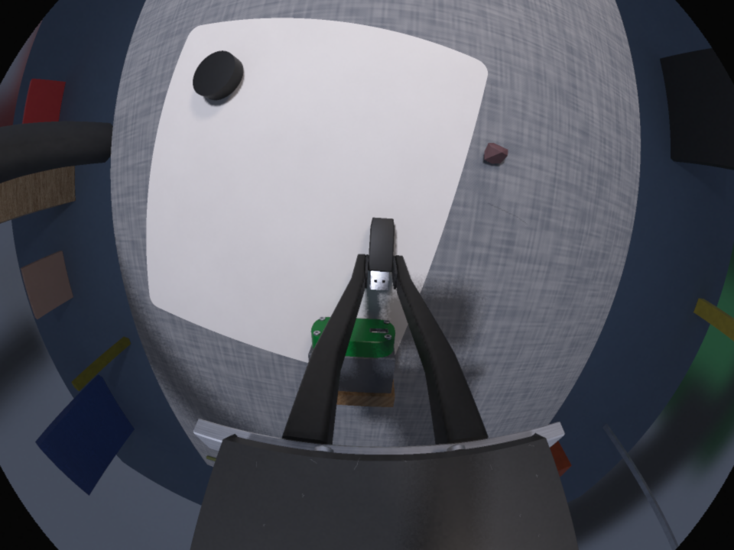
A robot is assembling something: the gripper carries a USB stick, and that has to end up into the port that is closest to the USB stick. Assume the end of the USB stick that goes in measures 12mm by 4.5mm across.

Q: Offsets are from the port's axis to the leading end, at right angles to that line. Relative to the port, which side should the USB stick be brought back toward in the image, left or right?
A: Right
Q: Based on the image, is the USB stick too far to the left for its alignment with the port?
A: Yes
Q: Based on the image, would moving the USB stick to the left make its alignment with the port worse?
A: Yes
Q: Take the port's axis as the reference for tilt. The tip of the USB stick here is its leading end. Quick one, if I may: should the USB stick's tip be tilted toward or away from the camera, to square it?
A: Away
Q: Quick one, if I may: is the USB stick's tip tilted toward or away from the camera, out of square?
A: Toward
